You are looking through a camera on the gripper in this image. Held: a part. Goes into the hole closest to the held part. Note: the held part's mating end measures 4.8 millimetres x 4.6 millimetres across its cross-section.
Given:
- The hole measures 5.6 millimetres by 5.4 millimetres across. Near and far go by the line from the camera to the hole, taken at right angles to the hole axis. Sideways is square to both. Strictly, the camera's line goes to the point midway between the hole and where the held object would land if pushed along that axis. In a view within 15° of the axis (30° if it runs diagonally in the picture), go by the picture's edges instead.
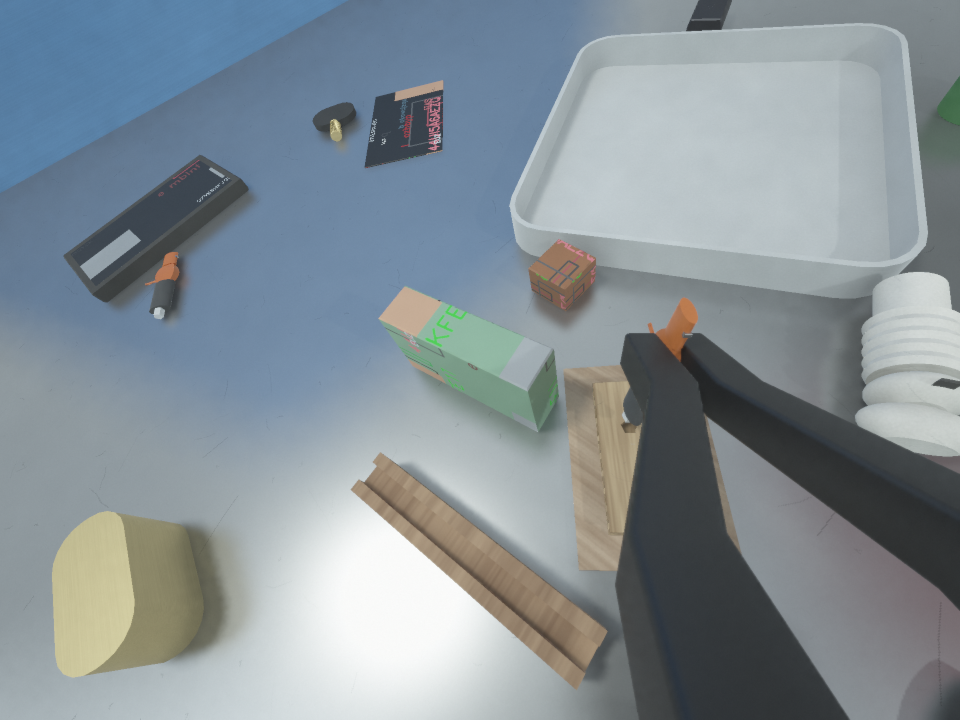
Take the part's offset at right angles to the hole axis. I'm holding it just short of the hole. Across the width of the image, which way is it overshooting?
To the left.
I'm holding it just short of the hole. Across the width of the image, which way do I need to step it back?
To the right.
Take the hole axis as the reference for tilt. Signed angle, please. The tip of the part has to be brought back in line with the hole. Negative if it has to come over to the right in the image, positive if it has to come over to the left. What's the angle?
-7°
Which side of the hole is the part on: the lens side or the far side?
the far side
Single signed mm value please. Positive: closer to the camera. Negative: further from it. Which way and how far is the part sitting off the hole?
-0.9
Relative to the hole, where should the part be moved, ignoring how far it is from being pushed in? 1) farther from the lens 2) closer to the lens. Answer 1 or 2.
2
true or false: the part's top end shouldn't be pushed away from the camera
true
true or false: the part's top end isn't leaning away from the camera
false
